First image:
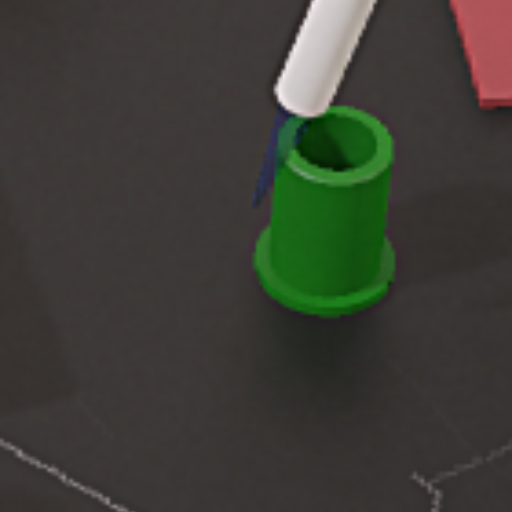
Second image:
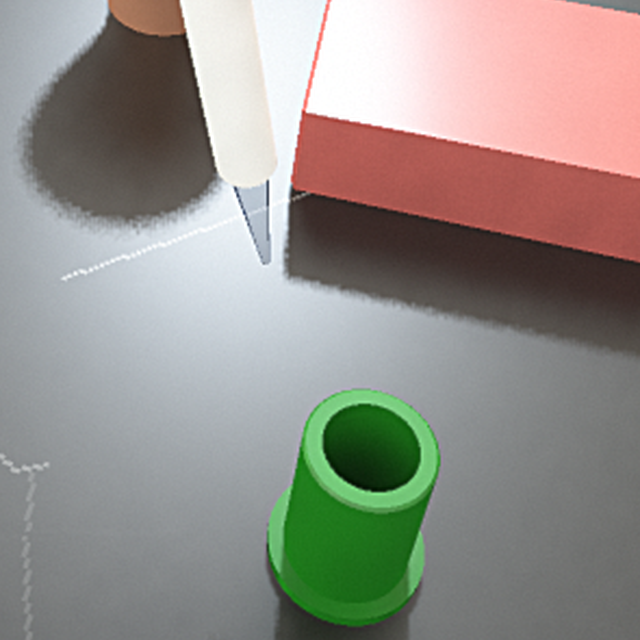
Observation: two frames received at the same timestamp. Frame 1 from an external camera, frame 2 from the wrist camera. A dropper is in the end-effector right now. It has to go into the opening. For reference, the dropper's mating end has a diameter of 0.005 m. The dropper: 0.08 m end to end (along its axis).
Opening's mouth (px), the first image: (335,142)
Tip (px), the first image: (255,205)
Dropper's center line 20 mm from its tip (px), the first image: (296,110)
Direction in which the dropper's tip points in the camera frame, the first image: [-0.23, 0.69, 0.69]
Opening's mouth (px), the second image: (371,446)
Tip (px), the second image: (265,261)
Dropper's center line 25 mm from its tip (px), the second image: (245,151)
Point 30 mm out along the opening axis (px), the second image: (412,294)
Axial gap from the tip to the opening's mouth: 7.8 mm
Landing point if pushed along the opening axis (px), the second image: (260,298)
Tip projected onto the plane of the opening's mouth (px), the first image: (252,246)
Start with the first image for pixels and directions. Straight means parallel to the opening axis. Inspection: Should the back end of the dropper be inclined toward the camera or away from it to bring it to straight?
The back end should be inclined 5° away from the camera.
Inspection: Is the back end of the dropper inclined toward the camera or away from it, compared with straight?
The back end is inclined 5° toward the camera.
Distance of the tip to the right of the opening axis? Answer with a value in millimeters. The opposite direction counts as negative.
-10.4
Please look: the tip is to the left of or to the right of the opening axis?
Left
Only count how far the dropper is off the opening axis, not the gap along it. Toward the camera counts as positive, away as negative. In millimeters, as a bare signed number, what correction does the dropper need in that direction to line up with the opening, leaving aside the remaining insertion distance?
-22.4
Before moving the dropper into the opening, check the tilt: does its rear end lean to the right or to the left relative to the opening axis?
Right
